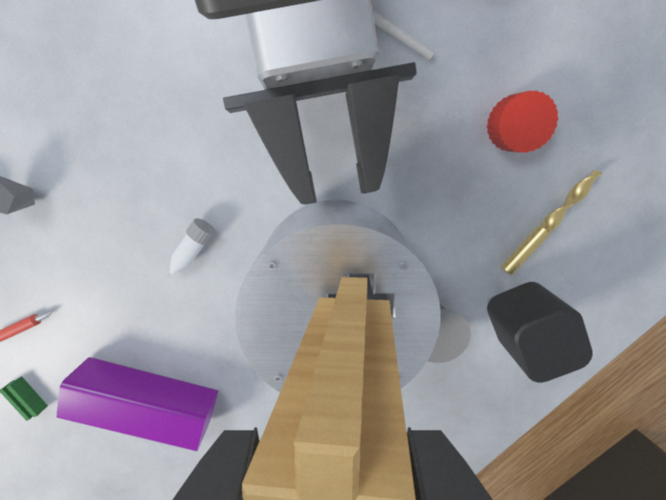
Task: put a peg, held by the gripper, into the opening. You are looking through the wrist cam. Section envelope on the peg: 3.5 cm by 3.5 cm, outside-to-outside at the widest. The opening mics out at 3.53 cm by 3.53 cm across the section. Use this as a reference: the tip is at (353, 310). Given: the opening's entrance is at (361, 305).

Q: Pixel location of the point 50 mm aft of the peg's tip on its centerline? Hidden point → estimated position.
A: (347, 360)
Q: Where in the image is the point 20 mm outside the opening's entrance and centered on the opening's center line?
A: (364, 324)
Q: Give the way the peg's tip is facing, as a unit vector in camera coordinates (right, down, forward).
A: [0.11, -0.22, 0.97]
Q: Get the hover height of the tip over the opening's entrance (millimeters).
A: 9.7 mm
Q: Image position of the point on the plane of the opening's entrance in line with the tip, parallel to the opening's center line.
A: (352, 301)
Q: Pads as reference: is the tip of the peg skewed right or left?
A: right
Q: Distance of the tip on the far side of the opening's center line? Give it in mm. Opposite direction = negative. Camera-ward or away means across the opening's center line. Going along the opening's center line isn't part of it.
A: -3.2
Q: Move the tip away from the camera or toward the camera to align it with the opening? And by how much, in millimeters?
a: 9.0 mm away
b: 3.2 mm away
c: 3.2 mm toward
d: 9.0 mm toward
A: b
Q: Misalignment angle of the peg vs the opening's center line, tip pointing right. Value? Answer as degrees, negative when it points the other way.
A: 5
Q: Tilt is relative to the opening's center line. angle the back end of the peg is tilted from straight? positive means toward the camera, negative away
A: +6°
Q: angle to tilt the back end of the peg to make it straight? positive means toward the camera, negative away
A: -6°
